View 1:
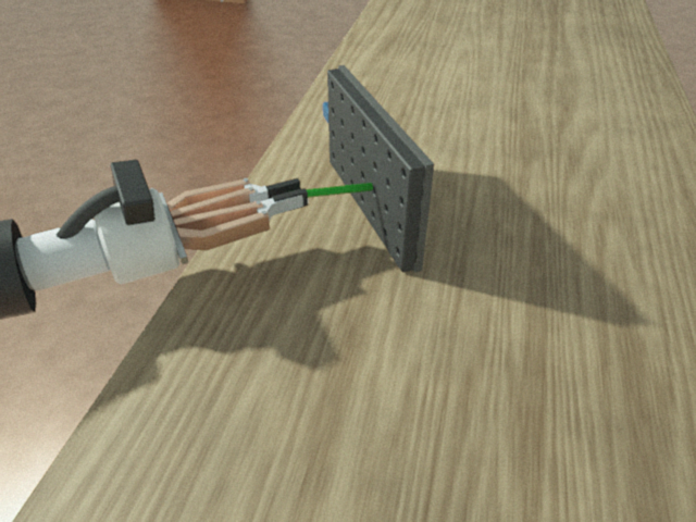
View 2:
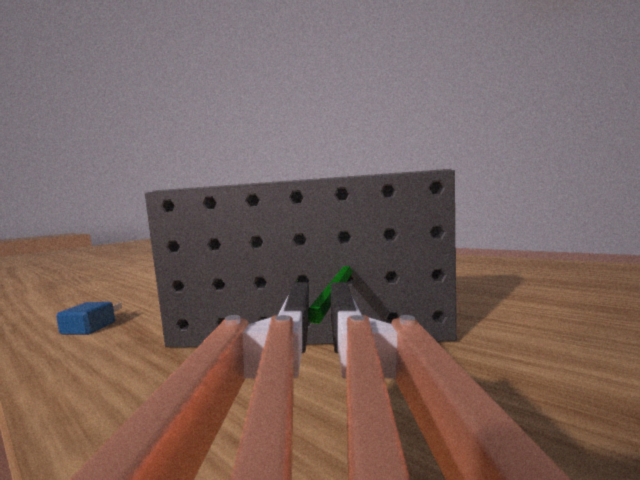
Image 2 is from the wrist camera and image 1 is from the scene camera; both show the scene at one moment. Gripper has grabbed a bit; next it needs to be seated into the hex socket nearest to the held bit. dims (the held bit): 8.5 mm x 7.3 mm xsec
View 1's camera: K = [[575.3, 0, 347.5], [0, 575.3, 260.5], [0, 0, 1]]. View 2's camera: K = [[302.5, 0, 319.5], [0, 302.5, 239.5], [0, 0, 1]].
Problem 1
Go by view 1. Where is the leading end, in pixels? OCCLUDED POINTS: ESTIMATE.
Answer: [372, 186]
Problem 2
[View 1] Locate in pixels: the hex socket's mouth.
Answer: [374, 191]
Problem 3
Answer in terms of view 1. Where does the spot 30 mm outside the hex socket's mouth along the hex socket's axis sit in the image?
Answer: [345, 197]
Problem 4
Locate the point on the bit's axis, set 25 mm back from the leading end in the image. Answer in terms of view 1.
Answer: [347, 189]
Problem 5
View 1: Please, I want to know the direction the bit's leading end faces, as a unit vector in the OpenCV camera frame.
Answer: [0.98, -0.12, 0.15]
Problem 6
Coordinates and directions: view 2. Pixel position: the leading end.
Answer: [346, 271]
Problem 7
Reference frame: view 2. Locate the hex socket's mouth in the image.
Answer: [346, 279]
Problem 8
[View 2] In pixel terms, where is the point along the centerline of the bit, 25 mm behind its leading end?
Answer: [340, 280]
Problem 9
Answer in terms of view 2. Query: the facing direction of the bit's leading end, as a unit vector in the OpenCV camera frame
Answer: [0.24, -0.12, 0.96]
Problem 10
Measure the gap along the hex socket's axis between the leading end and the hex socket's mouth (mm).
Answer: 2.0
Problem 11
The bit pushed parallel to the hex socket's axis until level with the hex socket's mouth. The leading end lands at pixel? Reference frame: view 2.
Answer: [346, 270]
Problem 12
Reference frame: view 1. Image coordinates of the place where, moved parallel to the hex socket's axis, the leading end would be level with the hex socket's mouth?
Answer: [374, 186]
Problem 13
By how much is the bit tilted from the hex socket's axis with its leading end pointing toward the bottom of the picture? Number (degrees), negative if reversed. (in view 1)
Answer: 6
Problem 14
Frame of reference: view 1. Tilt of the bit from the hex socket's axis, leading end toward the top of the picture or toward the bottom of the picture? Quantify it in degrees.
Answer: 6° down
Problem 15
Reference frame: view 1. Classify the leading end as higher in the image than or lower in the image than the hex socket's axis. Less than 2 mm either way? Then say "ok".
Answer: higher
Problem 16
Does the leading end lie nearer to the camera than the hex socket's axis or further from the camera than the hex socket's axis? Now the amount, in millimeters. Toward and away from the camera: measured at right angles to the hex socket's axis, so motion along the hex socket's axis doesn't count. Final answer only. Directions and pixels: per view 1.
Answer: 4.1 mm nearer
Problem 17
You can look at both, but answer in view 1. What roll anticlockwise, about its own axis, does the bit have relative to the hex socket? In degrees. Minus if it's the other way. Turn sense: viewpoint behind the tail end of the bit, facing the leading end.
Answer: -4
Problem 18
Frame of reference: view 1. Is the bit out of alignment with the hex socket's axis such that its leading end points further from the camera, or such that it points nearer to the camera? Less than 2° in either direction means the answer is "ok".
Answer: nearer
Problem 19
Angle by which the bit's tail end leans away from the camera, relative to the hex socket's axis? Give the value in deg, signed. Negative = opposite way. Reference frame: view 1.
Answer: 7
